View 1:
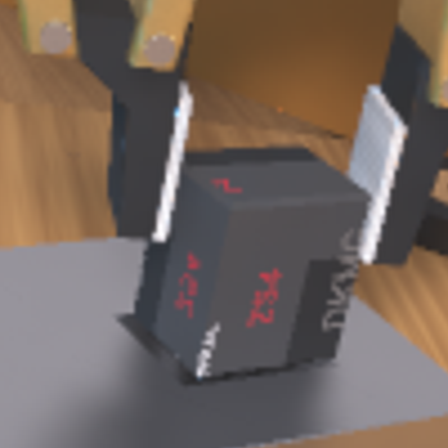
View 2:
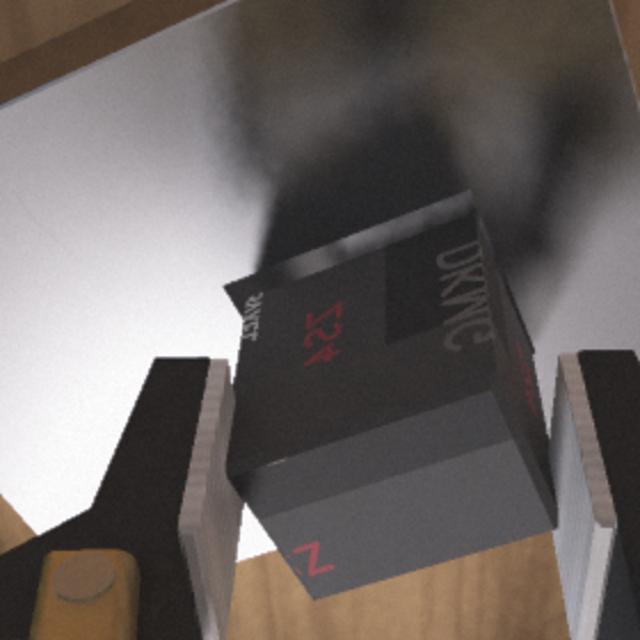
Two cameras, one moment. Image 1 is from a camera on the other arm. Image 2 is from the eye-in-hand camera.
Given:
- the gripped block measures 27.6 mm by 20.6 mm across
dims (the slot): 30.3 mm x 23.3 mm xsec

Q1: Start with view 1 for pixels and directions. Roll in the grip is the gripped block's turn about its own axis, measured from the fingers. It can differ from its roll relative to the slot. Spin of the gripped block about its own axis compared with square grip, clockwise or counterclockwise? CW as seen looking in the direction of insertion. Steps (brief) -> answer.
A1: Across its leading end, its midline runs from (167, 349) to (295, 332)
Square in the fingers, that would run from (157, 334) to (307, 347)
So it's rolled about 22° counterclockwise
=> Counterclockwise
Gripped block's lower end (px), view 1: (233, 340)
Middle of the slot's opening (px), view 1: (225, 339)
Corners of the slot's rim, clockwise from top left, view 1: (113, 315), (262, 298), (337, 364), (183, 386)
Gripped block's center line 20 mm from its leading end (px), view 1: (256, 233)
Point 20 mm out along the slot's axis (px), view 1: (249, 232)
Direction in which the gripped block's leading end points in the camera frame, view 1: [-0.16, 0.82, 0.55]
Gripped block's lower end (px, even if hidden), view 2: (393, 323)
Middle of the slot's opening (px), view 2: (383, 320)
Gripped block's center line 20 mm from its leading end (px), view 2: (395, 431)
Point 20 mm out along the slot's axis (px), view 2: (383, 428)
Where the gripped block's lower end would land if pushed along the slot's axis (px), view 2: (393, 322)
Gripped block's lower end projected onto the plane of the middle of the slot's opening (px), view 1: (233, 341)
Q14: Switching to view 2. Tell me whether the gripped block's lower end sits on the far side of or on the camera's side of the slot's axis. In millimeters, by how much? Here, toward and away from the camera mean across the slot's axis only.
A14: Far side, 0.4 mm
